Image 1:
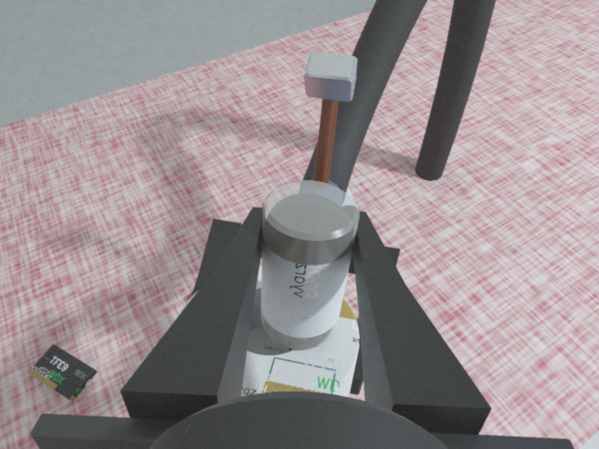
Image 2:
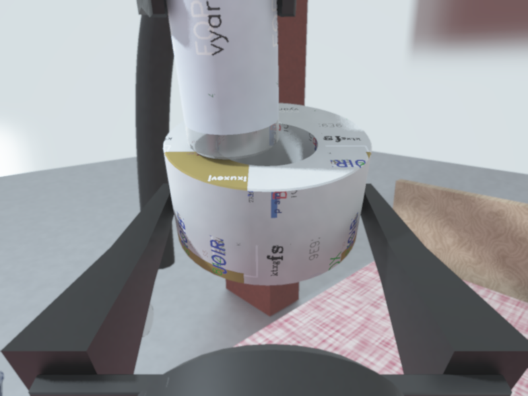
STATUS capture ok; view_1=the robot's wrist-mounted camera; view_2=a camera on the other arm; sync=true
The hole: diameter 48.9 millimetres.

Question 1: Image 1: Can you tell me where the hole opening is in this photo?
x=270, y=318
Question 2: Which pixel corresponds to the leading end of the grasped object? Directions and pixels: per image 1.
x=299, y=318
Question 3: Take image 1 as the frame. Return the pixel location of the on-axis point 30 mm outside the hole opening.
x=270, y=279
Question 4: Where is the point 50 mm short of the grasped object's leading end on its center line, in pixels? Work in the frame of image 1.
x=306, y=252
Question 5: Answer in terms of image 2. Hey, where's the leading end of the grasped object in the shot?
x=233, y=142
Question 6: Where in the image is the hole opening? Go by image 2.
x=266, y=141
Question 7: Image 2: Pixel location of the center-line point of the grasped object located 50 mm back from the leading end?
x=224, y=25
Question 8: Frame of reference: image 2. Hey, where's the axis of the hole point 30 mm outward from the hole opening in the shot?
x=267, y=78
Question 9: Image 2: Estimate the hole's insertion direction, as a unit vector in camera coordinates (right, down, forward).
[0.00, 0.84, 0.55]
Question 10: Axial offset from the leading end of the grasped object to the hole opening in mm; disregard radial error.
1.2 mm
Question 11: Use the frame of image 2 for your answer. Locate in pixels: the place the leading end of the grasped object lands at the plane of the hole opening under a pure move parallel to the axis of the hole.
x=234, y=144
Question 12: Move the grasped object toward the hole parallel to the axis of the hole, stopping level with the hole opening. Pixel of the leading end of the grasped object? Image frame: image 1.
x=299, y=319
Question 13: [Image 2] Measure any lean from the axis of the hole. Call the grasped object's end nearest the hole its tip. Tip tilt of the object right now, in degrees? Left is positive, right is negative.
-2°
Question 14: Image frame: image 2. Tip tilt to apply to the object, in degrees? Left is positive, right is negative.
+2°
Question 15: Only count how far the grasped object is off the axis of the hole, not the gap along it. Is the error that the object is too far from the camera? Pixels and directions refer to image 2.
No
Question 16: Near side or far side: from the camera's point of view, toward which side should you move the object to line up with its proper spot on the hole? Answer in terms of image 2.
Far side
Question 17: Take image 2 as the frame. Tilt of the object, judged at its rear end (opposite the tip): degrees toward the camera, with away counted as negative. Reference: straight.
-3°
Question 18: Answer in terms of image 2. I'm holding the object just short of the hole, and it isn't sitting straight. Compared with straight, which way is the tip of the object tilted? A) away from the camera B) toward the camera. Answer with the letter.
B
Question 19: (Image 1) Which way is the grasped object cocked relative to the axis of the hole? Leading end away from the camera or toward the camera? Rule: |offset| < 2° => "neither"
away
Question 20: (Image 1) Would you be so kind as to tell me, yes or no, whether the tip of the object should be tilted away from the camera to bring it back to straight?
No
